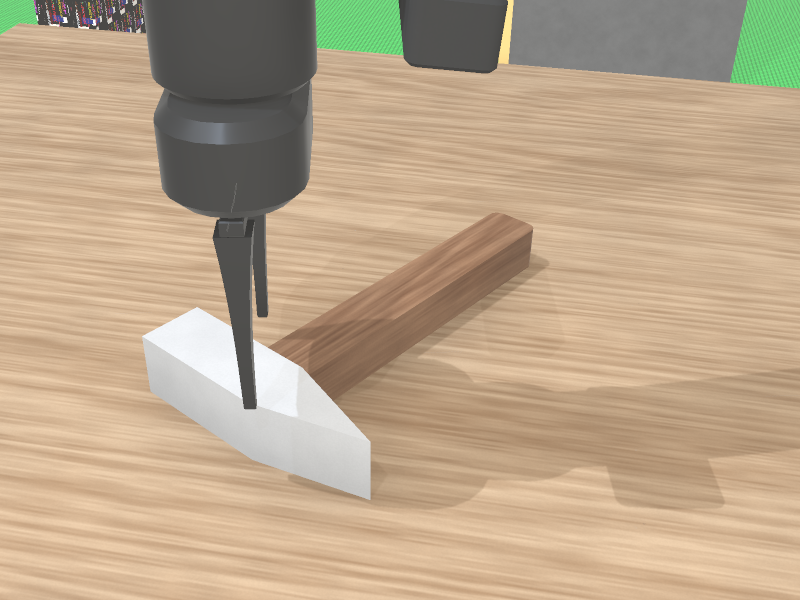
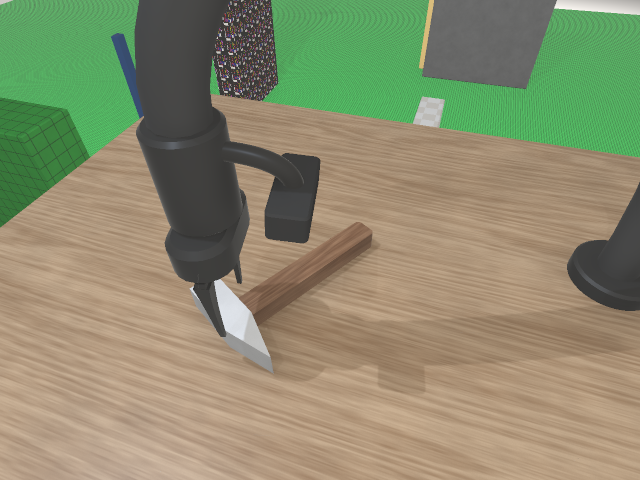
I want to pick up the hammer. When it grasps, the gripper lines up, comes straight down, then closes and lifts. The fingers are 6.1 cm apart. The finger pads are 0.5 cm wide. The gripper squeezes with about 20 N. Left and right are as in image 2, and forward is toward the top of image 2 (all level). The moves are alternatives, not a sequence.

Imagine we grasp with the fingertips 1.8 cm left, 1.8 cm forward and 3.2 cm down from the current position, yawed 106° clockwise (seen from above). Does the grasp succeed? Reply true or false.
false

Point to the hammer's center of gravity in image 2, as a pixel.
[237, 312]

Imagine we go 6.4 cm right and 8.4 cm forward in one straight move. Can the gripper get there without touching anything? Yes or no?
Yes
